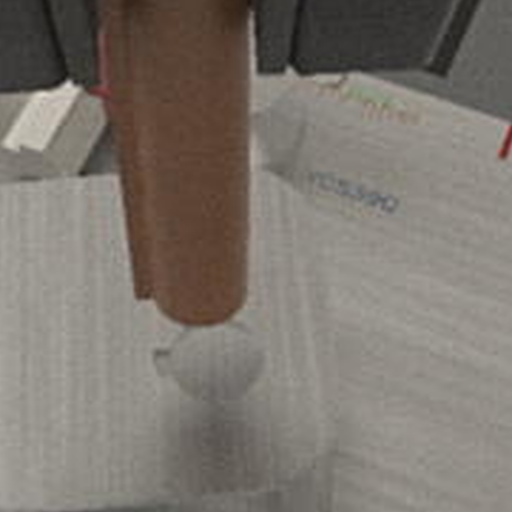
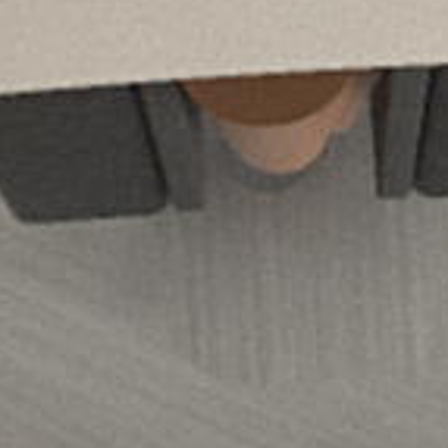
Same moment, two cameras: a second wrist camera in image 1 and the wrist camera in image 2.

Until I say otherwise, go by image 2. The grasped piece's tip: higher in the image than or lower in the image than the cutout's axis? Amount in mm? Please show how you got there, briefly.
Bottom at [278, 122], cutout at [268, 144]
Gap along the axis ≈ 18.8 mm
Pushed straight in, it lands at [274, 138]
Its miss has a component of 6.4 px toward the top of the picture
Scale that way ≈ 8.15 px/mm
Offset = 6.4 / 8.15 = 0.8 mm
Final answer: higher, 0.8 mm
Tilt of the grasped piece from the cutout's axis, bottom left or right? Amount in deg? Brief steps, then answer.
Bottom at [278, 122]
30 mm back along its center line: [274, 98]
If it were straight, that would be at [287, 89]
The difference has a component of 12.7 px left
At about 11.54 px/mm, that's 12.7 / 11.54 = 1.1 mm
Its rear end leans asin(1.1 / 30) = 2° that way, so its bottom points right
Final answer: right, 2°
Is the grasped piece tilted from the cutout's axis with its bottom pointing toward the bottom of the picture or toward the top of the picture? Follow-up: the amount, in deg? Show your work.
Bottom at [278, 122]
30 mm back along its center line: [274, 98]
If it were straight, that would be at [287, 89]
The difference has a component of 9.7 px toward the bottom of the picture
At about 11.37 px/mm, that's 9.7 / 11.37 = 0.9 mm
Its rear end leans asin(0.9 / 30) = 2° that way, so its bottom points toward the top of the picture
Final answer: up, 2°
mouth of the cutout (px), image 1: [215, 357]
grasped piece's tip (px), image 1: [200, 285]
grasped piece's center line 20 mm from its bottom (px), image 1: [194, 175]
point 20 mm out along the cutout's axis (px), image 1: [206, 273]
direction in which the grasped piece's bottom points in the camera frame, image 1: [0.01, 0.56, 0.83]
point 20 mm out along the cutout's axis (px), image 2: [271, 129]
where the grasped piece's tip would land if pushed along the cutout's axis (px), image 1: [209, 363]
